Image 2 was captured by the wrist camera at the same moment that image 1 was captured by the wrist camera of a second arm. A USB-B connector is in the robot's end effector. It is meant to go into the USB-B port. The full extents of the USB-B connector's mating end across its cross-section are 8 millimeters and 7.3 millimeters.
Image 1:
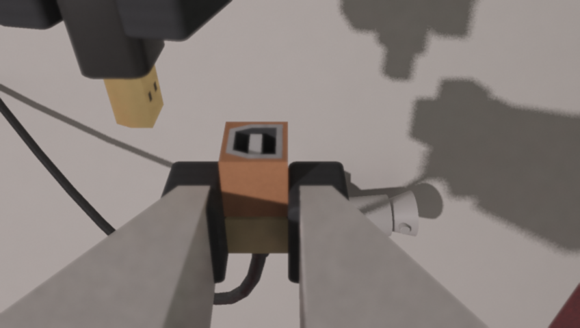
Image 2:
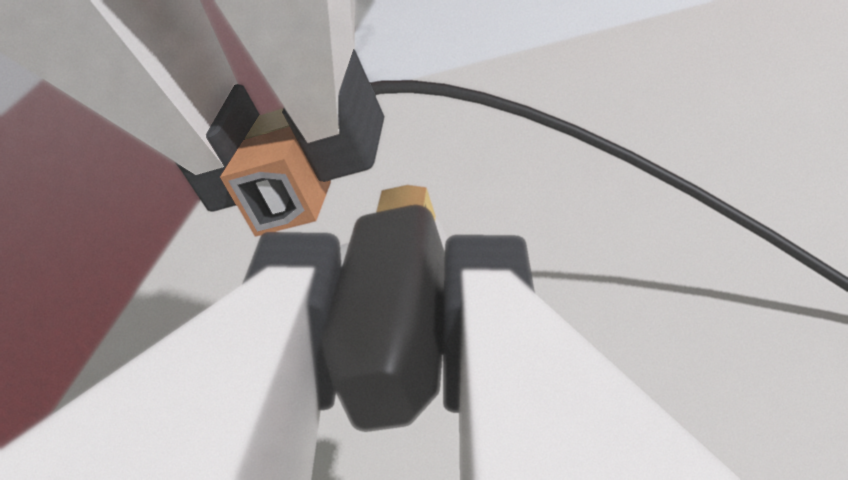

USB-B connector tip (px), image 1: x=140, y=116
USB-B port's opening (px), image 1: x=255, y=140
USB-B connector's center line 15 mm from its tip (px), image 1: x=121, y=45
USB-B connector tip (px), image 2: x=410, y=205
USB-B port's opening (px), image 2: x=268, y=199
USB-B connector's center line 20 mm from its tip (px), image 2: x=397, y=278
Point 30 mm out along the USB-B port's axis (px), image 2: x=208, y=320
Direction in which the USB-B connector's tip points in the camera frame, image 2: [0.08, -0.54, 0.84]
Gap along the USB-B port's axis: 0.3 mm
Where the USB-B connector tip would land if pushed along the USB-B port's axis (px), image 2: x=410, y=204
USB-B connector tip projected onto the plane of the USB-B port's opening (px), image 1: x=140, y=118
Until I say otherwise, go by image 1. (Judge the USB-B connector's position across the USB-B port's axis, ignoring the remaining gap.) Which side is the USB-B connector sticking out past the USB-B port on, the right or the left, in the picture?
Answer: left
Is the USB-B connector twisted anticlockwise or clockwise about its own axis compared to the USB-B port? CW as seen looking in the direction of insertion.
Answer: Clockwise
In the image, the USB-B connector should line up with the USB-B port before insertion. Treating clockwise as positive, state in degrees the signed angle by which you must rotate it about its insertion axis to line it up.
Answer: -3°
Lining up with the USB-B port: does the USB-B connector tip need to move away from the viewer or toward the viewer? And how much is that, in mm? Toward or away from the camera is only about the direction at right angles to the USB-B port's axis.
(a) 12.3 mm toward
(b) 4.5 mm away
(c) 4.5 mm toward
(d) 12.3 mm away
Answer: a
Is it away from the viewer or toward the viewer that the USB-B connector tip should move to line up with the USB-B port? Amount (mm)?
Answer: 12.3 mm toward
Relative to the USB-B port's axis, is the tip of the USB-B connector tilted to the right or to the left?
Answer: Right
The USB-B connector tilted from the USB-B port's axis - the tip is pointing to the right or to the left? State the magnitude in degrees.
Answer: 2° right
